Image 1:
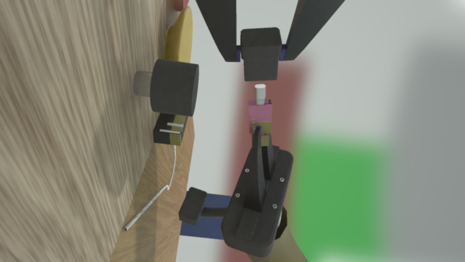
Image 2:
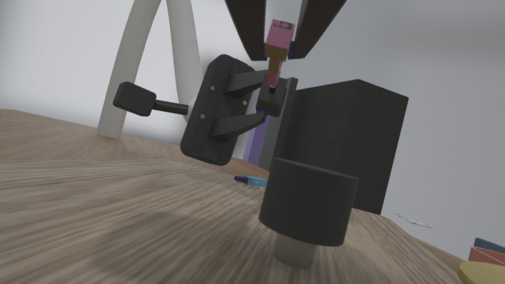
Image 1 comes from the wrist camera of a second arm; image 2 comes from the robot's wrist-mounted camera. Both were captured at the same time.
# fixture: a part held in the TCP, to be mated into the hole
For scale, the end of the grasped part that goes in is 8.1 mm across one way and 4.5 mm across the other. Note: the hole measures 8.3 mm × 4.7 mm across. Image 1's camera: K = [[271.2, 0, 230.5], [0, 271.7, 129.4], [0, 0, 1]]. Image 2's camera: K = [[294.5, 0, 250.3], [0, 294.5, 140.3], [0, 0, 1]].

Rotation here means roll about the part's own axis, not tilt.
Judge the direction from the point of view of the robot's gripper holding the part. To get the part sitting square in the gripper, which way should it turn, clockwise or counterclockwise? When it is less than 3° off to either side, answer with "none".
Counterclockwise
